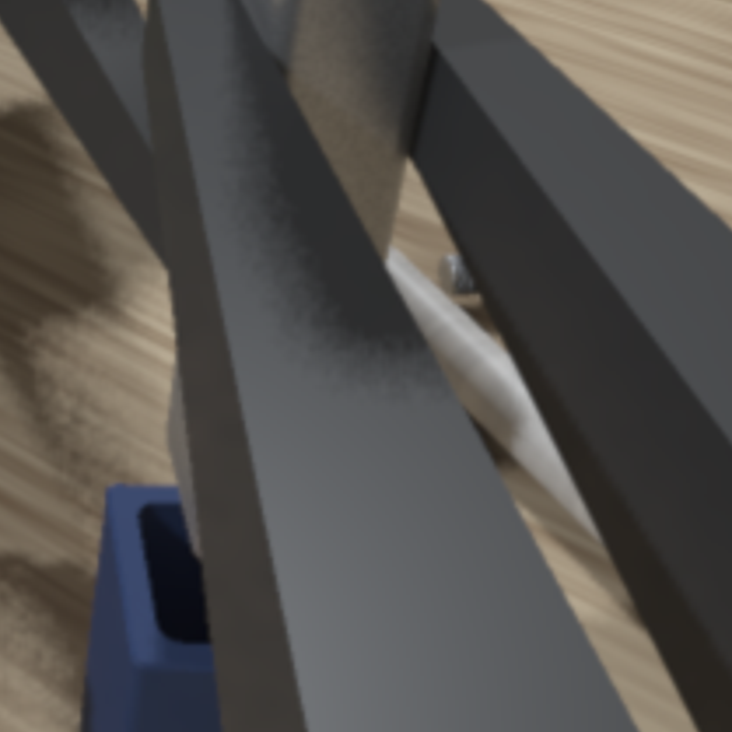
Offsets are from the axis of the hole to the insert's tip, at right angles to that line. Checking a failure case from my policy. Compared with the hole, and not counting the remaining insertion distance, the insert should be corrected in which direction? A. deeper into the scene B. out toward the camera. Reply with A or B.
A
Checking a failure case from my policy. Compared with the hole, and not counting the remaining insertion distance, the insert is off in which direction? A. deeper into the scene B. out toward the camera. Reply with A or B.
B
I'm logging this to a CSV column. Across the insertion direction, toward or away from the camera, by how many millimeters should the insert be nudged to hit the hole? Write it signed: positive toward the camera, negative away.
-0.9
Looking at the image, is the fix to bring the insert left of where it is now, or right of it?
The fix is to bring it left.
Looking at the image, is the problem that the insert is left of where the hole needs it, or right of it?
It's right of it.
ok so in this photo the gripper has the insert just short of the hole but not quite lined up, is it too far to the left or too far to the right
too far to the right
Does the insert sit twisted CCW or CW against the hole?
It sits twisted 3° CCW.
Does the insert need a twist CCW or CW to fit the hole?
It needs a 3° twist CW.
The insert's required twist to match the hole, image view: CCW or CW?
CW
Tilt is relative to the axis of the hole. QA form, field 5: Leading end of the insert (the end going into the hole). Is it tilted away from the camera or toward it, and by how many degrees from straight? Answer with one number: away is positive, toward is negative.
2°
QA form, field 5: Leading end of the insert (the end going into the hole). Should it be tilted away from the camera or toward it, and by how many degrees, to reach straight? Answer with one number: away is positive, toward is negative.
-2°
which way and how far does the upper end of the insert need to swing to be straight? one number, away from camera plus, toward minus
+2°
